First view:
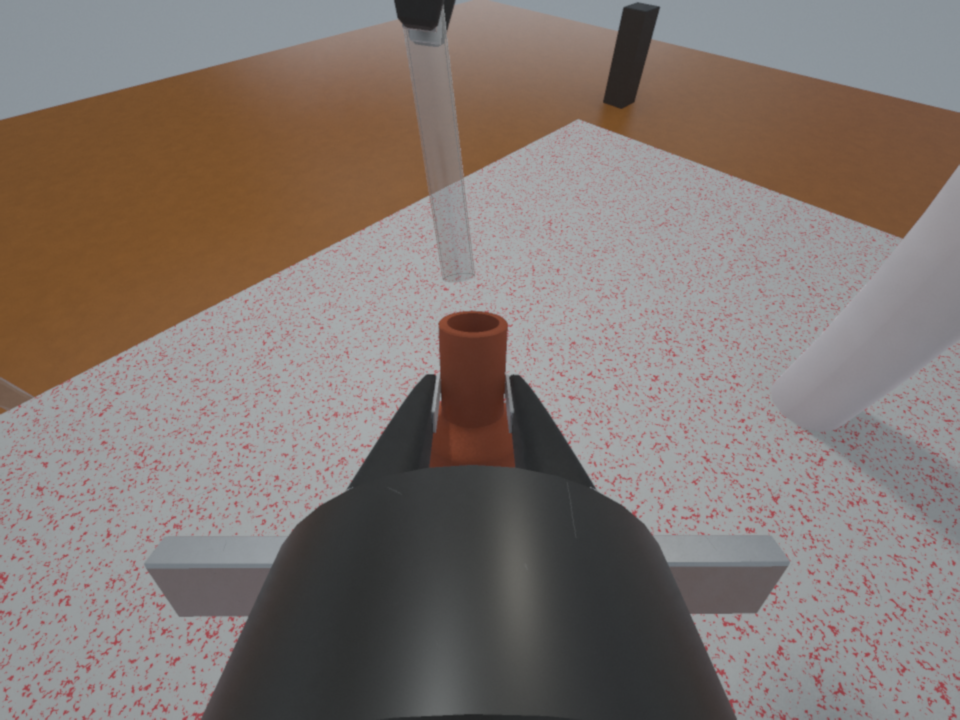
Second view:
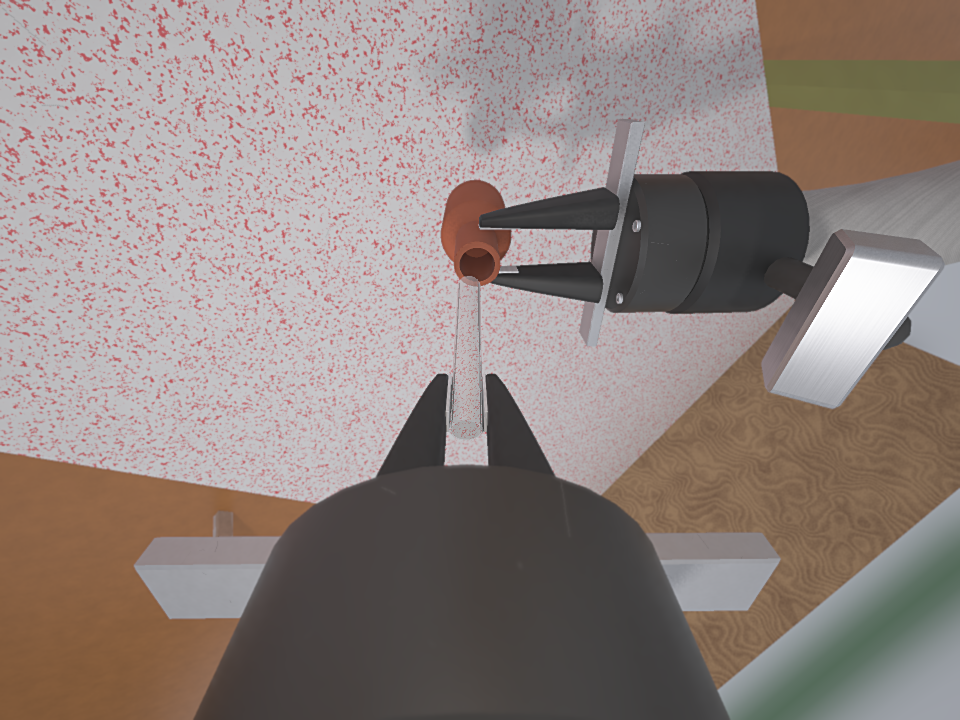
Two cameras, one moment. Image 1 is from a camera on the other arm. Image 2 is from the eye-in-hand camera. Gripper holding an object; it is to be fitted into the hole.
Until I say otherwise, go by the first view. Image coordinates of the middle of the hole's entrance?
(473, 322)

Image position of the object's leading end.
(458, 277)

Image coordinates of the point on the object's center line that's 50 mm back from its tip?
(430, 70)

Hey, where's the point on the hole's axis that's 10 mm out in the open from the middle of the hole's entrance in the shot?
(473, 289)

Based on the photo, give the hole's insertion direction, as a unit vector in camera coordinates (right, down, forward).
[-0.01, 0.89, 0.45]

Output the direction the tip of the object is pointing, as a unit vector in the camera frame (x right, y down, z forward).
[0.11, 0.89, 0.45]

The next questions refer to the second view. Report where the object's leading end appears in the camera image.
(468, 286)

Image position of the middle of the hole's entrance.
(477, 265)

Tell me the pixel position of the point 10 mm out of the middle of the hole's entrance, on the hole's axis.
(477, 274)

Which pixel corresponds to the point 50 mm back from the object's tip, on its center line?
(467, 367)

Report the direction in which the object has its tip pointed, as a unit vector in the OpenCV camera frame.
[-0.01, -0.68, 0.74]

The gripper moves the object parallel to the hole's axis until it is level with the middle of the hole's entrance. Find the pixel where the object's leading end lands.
(469, 274)

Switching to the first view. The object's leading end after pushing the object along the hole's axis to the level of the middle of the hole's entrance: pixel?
(459, 317)

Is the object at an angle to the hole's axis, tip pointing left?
no

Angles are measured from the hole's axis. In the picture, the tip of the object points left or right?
right

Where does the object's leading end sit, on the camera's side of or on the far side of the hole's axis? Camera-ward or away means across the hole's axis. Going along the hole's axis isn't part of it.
far side

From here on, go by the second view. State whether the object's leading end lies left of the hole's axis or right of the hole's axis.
left
